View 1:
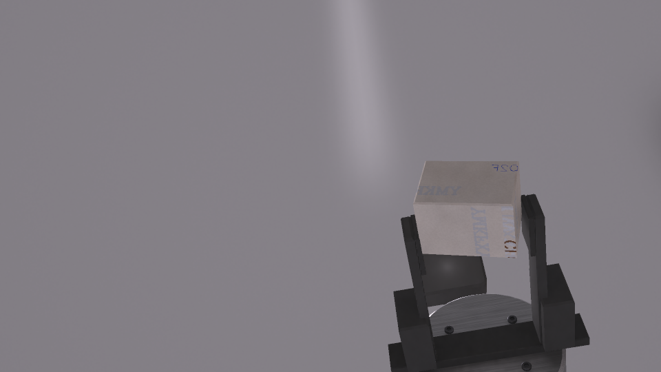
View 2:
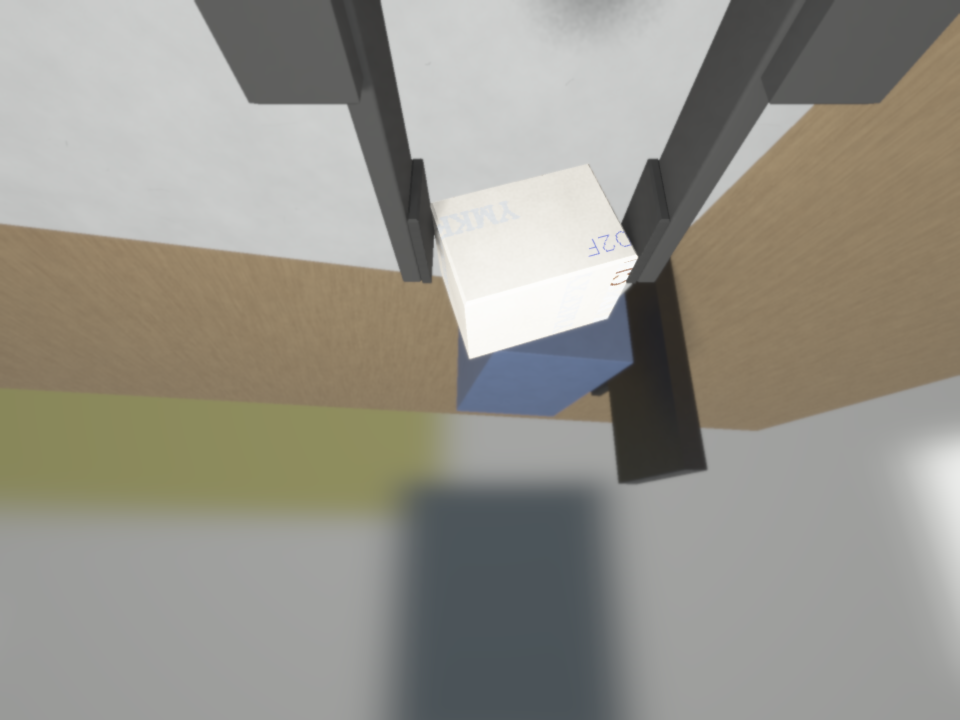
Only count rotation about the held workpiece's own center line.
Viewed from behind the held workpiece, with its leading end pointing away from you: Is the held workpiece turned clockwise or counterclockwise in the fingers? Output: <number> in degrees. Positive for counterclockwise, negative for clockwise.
+18

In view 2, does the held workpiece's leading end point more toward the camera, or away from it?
away
